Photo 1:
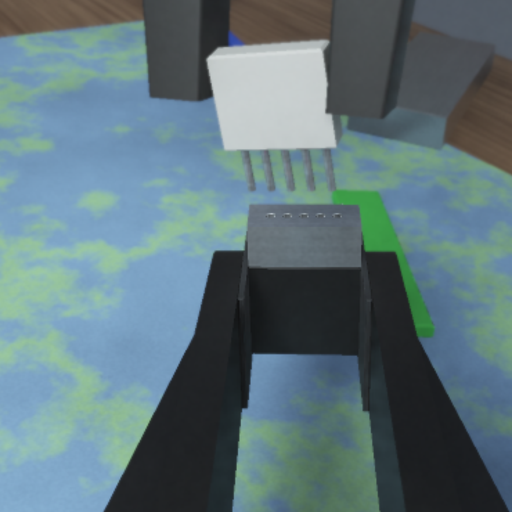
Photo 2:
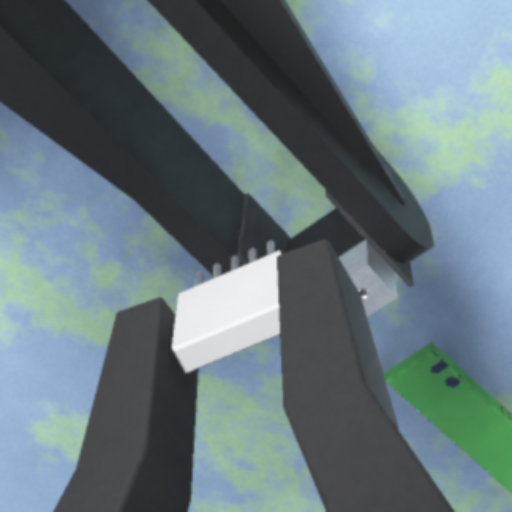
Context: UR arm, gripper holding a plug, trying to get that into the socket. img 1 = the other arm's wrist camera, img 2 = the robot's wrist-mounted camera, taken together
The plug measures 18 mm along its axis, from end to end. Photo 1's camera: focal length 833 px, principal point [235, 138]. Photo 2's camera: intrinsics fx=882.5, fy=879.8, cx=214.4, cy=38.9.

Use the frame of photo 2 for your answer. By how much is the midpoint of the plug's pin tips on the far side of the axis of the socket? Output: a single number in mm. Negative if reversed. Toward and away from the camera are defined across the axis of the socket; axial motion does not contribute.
-17
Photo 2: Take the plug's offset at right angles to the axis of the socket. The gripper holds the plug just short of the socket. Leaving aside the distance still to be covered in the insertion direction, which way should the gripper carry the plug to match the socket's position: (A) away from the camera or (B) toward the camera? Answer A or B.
A
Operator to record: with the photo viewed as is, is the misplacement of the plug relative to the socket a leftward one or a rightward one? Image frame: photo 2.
Leftward
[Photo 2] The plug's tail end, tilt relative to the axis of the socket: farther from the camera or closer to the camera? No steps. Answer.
Closer
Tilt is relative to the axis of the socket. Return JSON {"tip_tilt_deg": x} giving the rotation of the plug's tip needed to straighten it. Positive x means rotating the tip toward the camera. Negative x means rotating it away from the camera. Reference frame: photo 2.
{"tip_tilt_deg": 5}
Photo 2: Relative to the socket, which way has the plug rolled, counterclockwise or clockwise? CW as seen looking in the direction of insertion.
Clockwise
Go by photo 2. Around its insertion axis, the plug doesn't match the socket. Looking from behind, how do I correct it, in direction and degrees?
Counter-clockwise by 15°
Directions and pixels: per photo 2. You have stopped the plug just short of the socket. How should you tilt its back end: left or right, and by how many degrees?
Left, 6°
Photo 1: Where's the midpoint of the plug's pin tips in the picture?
[291, 189]
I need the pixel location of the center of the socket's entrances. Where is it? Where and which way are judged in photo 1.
[304, 215]
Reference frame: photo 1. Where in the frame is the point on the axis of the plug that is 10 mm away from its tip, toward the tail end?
[278, 114]
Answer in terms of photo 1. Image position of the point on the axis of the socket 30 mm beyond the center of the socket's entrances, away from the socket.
[302, 26]
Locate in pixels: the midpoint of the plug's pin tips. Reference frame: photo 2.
[235, 259]
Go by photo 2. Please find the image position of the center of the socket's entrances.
[336, 310]
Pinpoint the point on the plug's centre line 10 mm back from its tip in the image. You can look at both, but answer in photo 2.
[235, 299]
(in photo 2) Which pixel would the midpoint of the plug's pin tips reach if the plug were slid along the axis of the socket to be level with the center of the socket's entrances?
[247, 198]
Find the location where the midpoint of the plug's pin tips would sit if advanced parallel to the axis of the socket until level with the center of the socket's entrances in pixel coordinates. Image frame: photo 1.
[292, 301]
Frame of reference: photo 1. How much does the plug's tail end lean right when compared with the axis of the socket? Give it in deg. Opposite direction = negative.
-8
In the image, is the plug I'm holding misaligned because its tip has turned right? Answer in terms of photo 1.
Yes
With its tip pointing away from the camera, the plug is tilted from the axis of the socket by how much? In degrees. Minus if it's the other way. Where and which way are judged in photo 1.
-1
